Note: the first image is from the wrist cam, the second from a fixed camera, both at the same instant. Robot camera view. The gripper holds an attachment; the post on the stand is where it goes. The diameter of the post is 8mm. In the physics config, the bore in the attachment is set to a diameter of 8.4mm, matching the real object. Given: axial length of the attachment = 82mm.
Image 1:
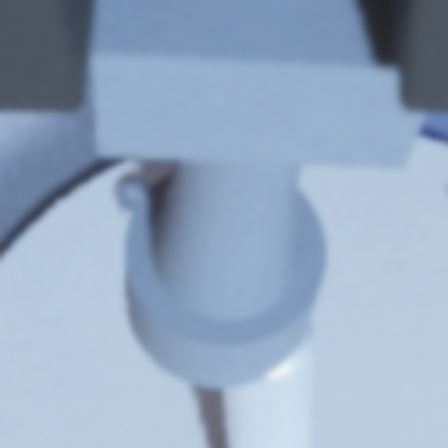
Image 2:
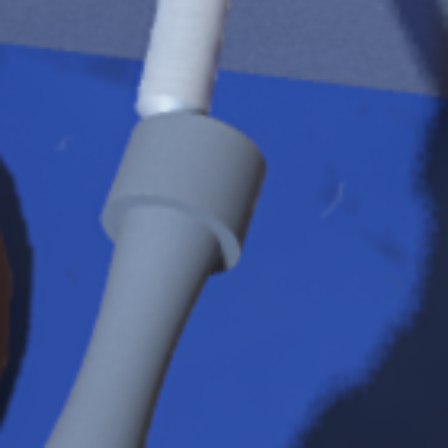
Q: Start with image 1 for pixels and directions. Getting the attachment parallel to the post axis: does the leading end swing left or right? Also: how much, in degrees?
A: Right, 5°
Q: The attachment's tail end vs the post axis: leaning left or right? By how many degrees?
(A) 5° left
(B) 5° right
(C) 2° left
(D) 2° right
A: B
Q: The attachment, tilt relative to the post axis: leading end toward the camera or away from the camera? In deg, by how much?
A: Away, 9°
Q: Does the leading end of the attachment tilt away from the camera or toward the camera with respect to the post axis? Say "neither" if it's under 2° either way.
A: Away
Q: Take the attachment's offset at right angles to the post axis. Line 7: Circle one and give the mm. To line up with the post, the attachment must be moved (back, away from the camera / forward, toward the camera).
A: Forward, toward the camera, 1.6 mm
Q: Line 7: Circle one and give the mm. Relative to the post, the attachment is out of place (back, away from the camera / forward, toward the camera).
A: Back, away from the camera, 1.6 mm
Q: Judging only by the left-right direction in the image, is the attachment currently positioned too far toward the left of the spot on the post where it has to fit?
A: Yes
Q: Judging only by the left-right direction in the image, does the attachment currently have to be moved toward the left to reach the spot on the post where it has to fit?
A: No
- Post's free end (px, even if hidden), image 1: [265, 326]
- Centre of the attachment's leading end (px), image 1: [219, 300]
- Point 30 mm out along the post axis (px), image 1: [256, 114]
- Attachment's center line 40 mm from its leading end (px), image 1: [250, 68]
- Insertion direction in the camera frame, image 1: [0.00, 0.56, 0.83]
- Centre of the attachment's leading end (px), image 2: [199, 151]
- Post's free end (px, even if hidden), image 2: [168, 125]
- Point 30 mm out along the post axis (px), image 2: [114, 384]
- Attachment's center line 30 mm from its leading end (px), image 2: [116, 390]
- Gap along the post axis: 2.1 mm
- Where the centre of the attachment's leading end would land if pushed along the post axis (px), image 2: [203, 135]
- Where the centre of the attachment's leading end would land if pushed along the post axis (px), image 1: [220, 312]
